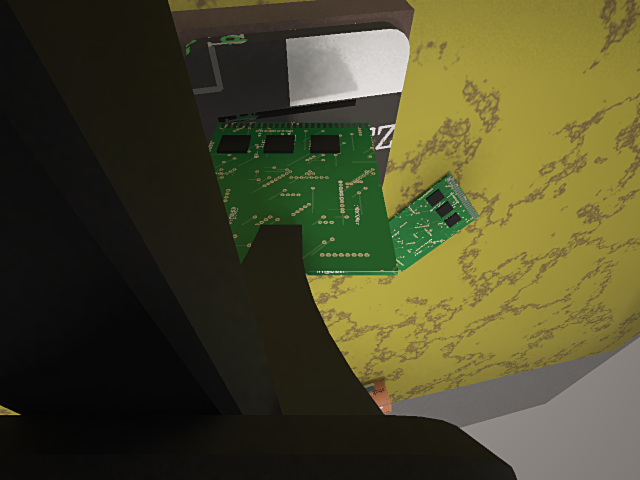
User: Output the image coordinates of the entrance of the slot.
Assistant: [289, 111]

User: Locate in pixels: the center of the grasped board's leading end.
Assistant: [293, 124]

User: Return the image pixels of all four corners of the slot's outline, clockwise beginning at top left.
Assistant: [217, 117], [356, 99], [355, 105], [219, 124]

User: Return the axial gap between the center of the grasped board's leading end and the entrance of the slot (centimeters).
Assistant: 1.32 cm

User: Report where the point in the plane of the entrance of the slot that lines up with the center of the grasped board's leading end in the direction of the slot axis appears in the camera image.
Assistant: [285, 105]

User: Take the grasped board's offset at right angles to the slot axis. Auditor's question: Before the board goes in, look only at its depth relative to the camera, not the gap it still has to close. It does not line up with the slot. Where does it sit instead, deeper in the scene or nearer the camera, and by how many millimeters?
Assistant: Nearer the camera, 2.8 mm

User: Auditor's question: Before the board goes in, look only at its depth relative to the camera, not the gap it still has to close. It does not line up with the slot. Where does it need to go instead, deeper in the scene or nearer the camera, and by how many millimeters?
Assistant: Deeper in the scene, 2.8 mm

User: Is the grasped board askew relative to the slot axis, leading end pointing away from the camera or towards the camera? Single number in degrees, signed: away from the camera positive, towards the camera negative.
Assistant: 8

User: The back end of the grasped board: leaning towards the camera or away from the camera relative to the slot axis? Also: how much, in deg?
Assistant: Towards, 8 degrees

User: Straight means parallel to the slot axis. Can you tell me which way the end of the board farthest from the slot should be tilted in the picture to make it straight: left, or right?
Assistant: Right

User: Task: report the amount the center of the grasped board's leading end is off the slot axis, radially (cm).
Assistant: 0.29 cm
